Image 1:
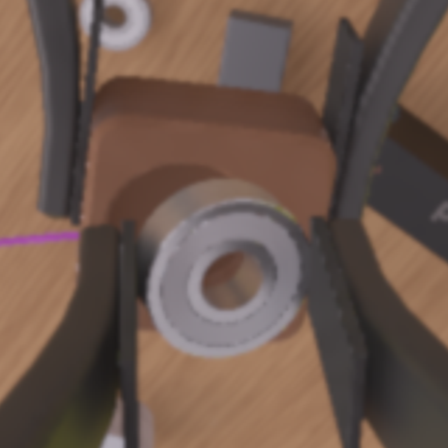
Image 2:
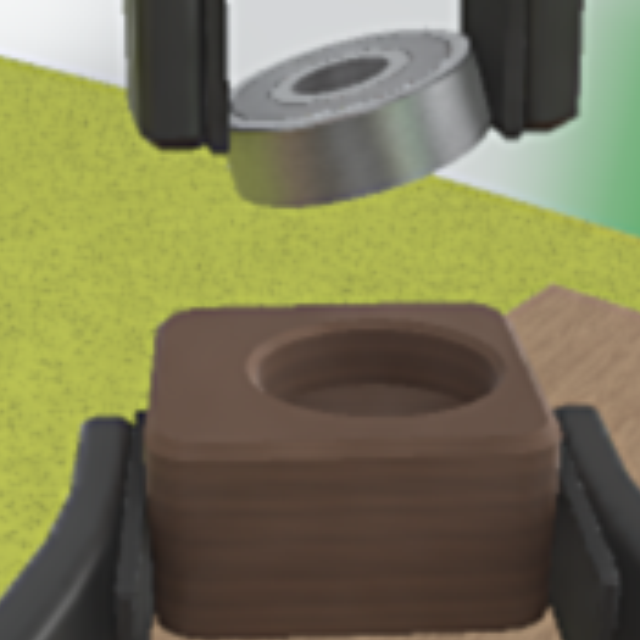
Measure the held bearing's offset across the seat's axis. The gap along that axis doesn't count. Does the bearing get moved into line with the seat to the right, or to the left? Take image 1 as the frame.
left
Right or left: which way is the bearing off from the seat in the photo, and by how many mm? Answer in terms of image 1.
Right, 4.7 mm
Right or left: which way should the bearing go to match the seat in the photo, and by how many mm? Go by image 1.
Left, 4.7 mm
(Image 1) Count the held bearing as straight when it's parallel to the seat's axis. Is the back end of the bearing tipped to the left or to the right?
right
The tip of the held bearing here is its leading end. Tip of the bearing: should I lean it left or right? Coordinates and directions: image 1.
Right.
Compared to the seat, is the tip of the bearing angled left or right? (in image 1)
Left.
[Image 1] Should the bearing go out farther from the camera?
Yes
